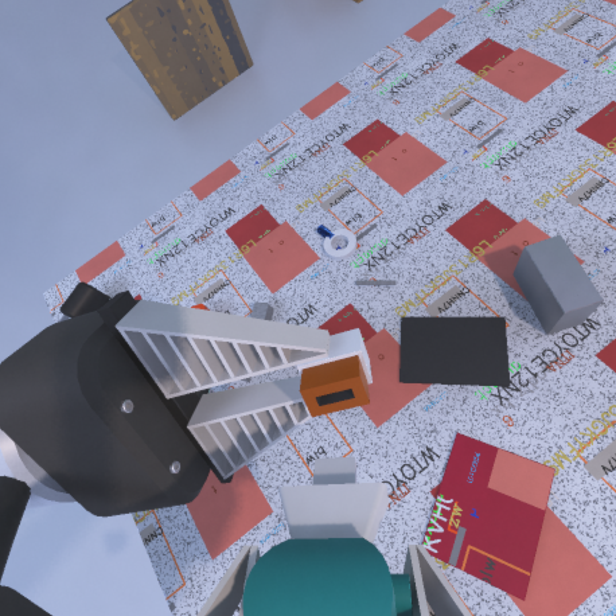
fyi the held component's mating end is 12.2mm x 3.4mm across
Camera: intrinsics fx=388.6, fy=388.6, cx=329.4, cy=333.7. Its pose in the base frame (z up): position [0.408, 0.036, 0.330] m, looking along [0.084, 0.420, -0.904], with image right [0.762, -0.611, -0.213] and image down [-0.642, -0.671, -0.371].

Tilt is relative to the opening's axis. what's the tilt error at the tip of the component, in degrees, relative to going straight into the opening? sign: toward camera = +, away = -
+5.5°
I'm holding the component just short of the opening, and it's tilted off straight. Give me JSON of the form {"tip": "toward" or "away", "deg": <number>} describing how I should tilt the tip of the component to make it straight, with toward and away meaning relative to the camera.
{"tip": "away", "deg": 5.5}
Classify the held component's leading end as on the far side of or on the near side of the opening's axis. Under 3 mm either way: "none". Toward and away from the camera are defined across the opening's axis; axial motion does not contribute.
far side
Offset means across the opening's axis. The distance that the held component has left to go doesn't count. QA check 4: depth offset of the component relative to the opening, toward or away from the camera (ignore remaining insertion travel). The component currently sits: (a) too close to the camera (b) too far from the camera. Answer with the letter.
b
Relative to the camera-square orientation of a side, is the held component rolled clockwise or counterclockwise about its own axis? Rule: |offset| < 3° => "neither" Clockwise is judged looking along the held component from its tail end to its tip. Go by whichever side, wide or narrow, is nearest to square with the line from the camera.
counterclockwise
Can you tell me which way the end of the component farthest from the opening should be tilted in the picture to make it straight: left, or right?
Right
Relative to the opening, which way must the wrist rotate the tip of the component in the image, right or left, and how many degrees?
Left, 2.7 degrees
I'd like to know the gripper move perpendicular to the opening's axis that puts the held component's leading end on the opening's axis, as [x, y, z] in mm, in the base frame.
[2.4, 2.1, 4.2]
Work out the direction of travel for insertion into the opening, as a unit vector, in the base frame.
[0.42, 0.70, -0.58]
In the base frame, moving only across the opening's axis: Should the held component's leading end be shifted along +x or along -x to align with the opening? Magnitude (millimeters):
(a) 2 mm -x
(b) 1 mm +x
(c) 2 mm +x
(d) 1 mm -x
c
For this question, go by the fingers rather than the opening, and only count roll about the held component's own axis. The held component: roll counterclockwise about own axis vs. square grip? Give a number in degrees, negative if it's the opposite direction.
9.2
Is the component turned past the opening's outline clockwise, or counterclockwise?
clockwise
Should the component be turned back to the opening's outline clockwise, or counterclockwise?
counterclockwise
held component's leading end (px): (335,460)
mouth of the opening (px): (335,397)
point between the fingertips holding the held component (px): (333,559)
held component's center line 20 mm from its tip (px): (332,526)
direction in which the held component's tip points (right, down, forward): [0.06, -0.60, 0.80]
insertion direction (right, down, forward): [0.01, -0.52, 0.85]
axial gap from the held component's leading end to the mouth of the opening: 23 mm
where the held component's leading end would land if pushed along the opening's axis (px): (335,409)
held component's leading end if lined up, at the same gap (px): (334,448)
